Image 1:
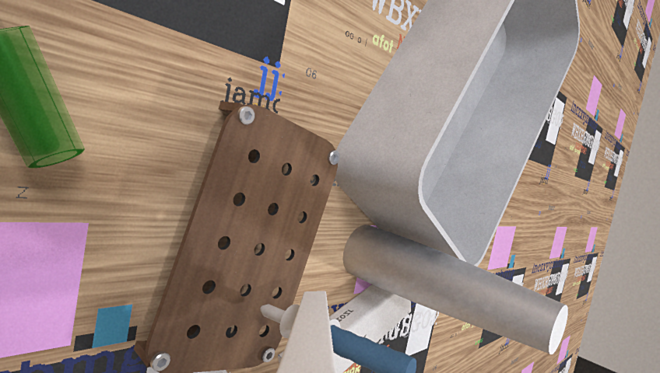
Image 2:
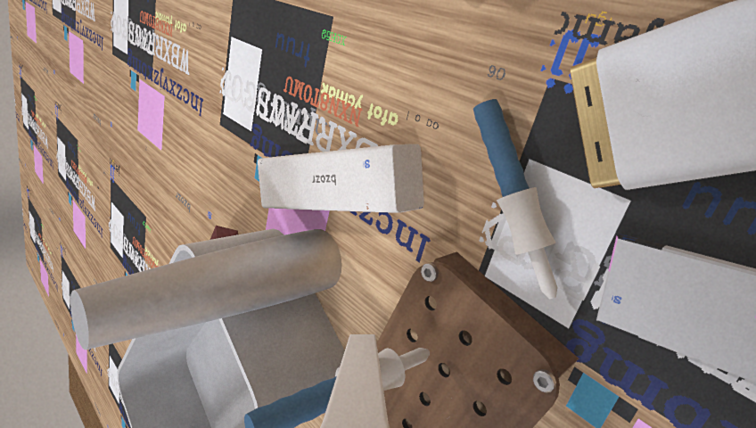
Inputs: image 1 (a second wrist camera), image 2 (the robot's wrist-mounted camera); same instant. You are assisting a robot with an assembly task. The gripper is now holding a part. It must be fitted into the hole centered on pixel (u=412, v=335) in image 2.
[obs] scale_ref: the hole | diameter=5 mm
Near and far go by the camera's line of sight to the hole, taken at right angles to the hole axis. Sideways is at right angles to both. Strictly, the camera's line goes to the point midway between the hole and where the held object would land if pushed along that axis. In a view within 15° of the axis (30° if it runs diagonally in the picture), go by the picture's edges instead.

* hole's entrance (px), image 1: (277, 292)
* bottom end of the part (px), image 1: (262, 308)
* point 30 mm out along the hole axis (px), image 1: (328, 324)
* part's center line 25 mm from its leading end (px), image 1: (313, 330)
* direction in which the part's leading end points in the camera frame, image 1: [-0.80, -0.12, 0.59]
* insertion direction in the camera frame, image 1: [-0.70, -0.19, 0.69]
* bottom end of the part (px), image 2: (427, 352)
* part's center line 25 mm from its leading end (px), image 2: (366, 378)
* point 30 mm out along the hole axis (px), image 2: (349, 366)
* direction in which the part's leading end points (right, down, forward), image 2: [0.80, -0.14, 0.59]
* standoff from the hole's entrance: 5 mm
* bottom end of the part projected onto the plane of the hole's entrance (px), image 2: (436, 347)
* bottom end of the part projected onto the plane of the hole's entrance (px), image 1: (254, 303)

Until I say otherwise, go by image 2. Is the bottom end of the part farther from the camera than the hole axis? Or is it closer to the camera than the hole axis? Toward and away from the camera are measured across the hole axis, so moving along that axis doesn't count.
closer

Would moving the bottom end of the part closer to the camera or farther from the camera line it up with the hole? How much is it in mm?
8 mm farther

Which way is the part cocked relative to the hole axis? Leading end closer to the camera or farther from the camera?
closer

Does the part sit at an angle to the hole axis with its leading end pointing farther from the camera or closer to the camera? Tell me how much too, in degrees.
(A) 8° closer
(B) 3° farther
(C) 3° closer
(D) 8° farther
A

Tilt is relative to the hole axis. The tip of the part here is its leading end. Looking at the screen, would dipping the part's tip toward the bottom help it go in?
No

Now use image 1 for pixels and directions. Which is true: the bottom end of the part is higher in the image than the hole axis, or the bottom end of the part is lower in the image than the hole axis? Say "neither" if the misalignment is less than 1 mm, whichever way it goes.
lower

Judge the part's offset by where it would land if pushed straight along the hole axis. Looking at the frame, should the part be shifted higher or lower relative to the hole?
Higher
